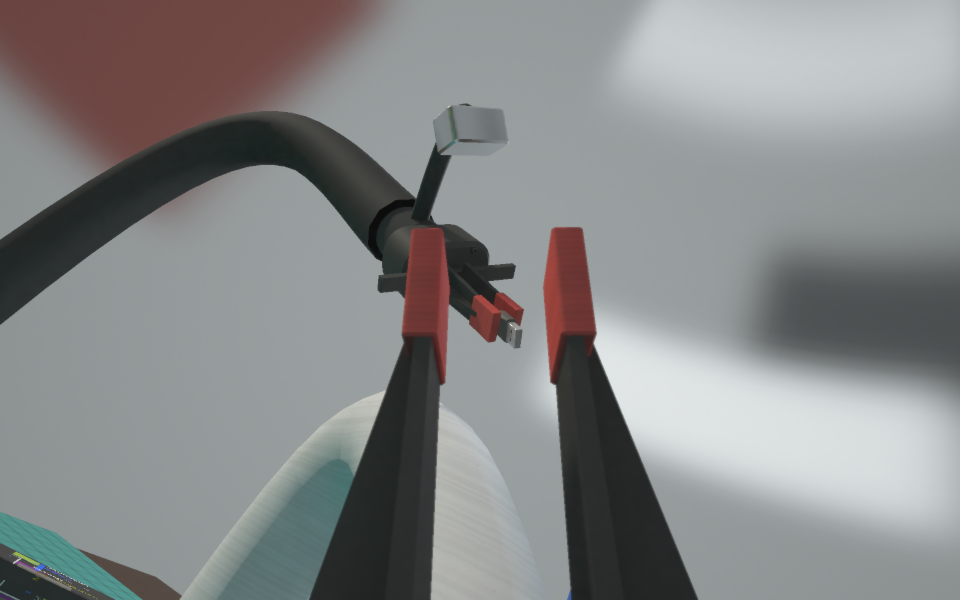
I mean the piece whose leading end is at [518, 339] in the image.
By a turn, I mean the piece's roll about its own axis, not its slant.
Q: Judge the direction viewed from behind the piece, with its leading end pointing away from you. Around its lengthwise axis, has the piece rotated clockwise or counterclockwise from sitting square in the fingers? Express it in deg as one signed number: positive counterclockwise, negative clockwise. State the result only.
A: +1

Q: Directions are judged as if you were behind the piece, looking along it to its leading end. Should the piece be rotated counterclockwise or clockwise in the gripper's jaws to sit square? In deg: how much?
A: clockwise, 1°
